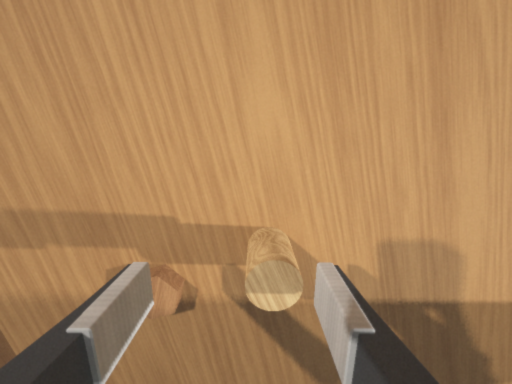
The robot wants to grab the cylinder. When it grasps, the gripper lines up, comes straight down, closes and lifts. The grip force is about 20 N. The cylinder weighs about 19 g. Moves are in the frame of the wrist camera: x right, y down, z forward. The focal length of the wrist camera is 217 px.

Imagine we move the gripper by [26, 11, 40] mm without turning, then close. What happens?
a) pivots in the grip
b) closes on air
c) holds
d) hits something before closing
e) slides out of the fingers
c

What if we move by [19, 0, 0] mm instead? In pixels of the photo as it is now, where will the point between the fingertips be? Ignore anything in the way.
[273, 283]

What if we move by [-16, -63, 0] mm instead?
[200, 153]

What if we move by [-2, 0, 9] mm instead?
[231, 276]

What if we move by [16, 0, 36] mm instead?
[263, 260]
